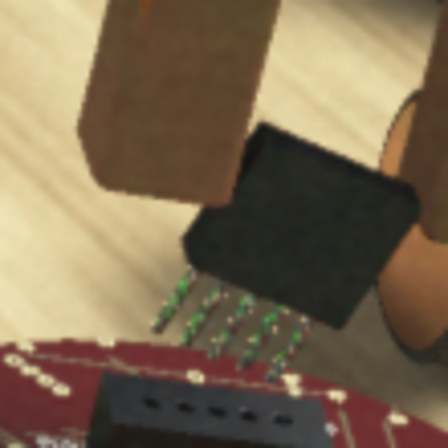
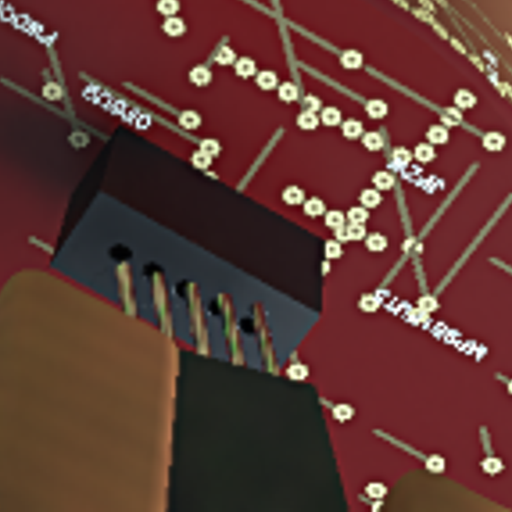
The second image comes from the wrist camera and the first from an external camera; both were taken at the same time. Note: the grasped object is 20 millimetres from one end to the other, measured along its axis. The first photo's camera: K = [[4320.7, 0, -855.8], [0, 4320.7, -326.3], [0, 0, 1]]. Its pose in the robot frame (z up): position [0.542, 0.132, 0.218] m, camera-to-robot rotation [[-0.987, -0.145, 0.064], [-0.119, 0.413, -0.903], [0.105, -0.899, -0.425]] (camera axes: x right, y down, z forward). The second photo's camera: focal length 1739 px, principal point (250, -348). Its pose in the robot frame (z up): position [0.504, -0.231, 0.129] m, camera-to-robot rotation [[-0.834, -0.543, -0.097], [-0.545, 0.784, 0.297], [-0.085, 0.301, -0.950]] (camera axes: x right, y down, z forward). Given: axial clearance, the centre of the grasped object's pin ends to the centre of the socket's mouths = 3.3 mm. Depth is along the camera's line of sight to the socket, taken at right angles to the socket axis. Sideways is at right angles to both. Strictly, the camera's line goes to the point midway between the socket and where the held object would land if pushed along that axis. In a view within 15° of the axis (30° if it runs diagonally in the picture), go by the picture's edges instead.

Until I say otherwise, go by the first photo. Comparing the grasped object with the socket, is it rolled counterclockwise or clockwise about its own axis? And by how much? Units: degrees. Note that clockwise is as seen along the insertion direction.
Counterclockwise, 1°
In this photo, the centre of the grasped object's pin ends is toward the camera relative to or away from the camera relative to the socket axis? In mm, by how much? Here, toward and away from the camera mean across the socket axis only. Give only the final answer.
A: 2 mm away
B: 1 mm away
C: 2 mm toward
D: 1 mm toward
A
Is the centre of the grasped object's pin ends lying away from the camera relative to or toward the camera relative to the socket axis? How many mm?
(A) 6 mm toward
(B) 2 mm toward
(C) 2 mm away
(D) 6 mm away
C
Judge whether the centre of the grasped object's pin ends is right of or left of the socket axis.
Left
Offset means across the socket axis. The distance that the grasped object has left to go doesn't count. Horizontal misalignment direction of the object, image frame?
left
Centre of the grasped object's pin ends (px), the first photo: (212, 355)
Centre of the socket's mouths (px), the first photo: (217, 411)
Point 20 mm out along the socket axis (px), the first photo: (272, 195)
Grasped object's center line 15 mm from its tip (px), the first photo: (311, 209)
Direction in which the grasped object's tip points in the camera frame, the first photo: [-0.40, 0.82, 0.41]
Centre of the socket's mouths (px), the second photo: (184, 290)
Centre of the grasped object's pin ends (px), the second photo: (191, 288)
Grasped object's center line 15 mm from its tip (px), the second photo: (230, 485)
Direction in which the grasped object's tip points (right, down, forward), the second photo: [-0.18, -0.44, 0.88]
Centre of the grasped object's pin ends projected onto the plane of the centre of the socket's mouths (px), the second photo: (196, 257)
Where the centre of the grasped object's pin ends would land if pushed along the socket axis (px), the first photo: (204, 389)
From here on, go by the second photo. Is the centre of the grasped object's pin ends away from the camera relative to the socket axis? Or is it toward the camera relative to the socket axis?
Toward
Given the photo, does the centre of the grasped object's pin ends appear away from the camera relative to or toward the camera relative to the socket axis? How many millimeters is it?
Toward, 3 mm
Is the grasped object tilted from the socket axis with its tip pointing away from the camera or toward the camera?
Toward
